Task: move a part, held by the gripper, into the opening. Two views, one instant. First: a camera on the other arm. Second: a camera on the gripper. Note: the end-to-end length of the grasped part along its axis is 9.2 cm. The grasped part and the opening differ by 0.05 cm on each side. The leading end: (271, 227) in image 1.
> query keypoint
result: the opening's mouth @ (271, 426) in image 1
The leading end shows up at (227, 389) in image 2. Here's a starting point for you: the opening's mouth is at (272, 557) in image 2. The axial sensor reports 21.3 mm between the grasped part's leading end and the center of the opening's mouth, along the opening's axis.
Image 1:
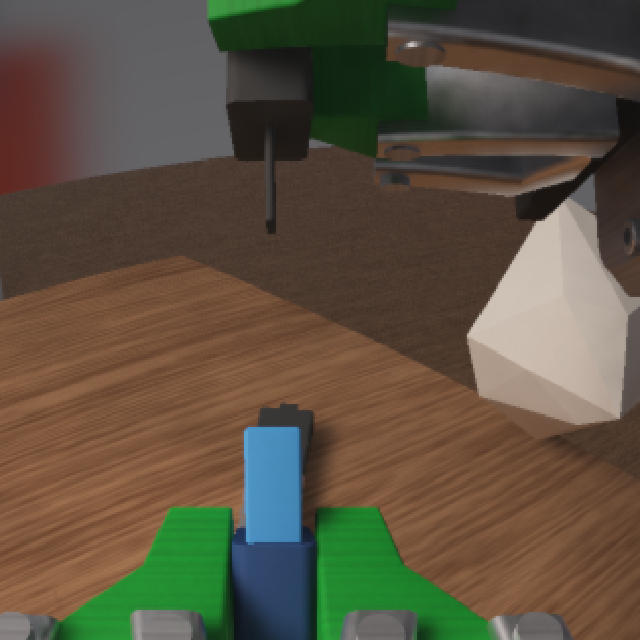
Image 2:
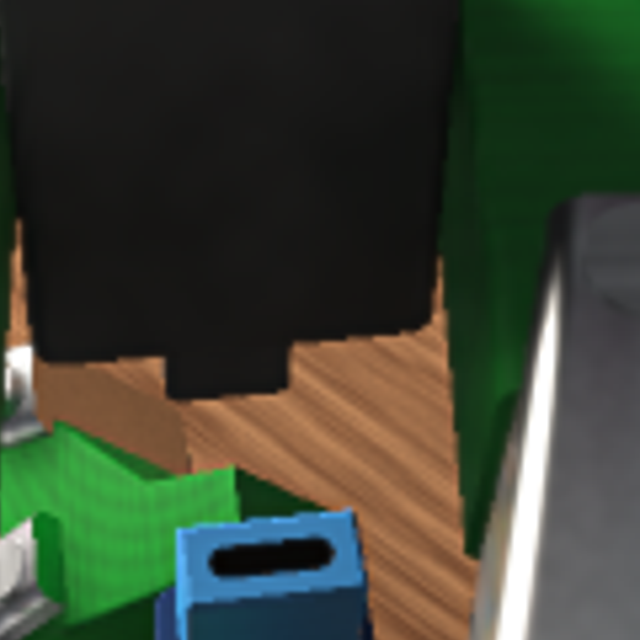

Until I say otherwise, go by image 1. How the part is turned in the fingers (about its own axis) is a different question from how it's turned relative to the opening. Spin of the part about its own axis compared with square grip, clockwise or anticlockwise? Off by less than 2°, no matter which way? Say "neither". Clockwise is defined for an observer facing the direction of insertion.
anticlockwise
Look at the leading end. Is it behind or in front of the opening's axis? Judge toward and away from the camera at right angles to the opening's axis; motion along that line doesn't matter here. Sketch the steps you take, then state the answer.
Image 1: leading end at (271, 227), opening at (271, 426)
Image 2: leading end at (227, 389), opening at (272, 557)
Let g be the gap along the axis, d the offset away from image 1's camera, and s the offset to the right in image 1
s ≈ 0.3 mm
In image 1 it looks 21.3 mm out along the axis: 1.0 g = 21.3
In image 2 it looks -3.0 mm across the axis (right is positive): 0.98 d + 0.19 s = -3.0
Solving: g = 21.3 mm, d = -3.1 mm
So: in front
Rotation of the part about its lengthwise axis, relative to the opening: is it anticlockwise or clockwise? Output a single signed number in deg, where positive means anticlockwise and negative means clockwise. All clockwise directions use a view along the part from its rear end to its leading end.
-1
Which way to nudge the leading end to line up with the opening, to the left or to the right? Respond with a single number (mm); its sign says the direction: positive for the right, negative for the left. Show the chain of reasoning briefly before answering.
Leading end at (271, 227), opening at (271, 426)
Gap along the axis ≈ 21.3 mm
Pushed straight in, it lands at (274, 426)
Its miss has a component of 2.6 px to the right
Scale that way ≈ 9.44 px/mm
Offset = 2.6 / 9.44 = 0.3 mm
So: -0.3
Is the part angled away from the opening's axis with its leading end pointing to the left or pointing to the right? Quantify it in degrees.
0°
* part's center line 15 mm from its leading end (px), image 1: (269, 99)
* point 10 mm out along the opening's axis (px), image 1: (270, 334)
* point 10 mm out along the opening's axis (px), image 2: (278, 481)
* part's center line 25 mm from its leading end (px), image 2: (224, 85)
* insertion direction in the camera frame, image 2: [-0.01, 0.67, 0.74]
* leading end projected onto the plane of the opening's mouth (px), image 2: (222, 566)
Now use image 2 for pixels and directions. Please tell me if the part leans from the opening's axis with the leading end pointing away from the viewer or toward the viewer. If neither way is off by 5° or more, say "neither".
neither
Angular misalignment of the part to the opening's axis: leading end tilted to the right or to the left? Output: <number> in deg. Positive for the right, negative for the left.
1
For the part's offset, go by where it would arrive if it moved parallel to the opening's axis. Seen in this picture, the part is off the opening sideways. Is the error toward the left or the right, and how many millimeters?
Toward the left, 3.0 mm
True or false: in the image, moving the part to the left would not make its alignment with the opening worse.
False
